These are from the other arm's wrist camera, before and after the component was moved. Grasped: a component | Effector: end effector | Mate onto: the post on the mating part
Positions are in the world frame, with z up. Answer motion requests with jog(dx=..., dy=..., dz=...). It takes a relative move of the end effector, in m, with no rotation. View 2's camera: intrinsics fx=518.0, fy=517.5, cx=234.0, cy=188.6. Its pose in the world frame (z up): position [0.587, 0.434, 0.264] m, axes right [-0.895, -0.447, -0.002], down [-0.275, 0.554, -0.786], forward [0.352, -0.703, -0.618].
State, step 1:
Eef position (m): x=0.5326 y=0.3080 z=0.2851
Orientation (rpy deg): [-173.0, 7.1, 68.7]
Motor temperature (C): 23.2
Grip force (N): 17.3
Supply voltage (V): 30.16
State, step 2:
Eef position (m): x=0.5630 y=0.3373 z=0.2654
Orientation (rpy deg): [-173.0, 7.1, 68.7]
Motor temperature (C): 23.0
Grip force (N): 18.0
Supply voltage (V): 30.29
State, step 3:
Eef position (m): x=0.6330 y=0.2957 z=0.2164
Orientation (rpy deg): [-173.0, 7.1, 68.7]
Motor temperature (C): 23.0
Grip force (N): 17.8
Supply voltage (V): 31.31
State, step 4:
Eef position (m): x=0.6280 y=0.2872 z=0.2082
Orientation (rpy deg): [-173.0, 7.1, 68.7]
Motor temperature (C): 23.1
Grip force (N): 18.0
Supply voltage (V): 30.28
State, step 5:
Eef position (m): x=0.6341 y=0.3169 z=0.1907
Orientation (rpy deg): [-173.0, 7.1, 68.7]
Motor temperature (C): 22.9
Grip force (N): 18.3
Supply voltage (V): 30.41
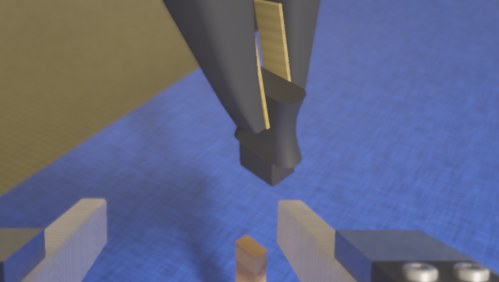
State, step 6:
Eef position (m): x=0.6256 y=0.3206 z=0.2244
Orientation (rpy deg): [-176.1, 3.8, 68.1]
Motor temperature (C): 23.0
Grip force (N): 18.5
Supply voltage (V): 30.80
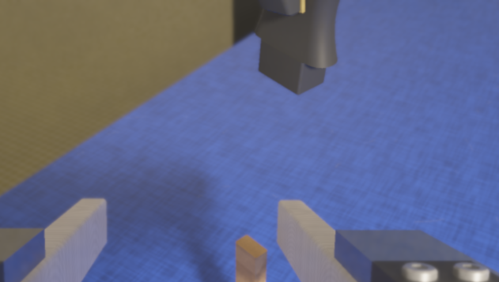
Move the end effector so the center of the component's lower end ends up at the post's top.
jog(dx=0.0090, dy=0.0015, dz=-0.0622)
